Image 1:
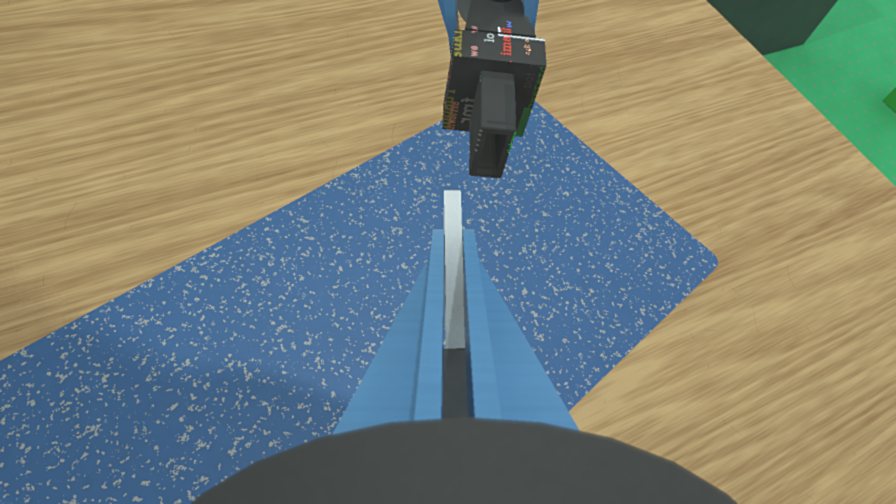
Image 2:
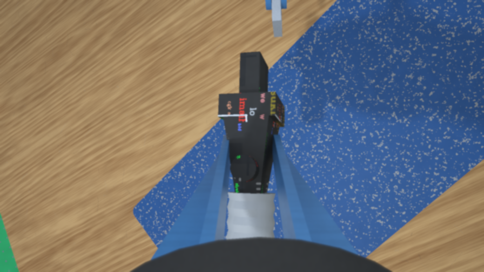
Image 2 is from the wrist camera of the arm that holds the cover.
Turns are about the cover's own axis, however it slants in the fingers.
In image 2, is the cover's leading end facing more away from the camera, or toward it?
Away
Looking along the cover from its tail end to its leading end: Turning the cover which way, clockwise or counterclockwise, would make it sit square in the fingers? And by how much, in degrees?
13 degrees clockwise
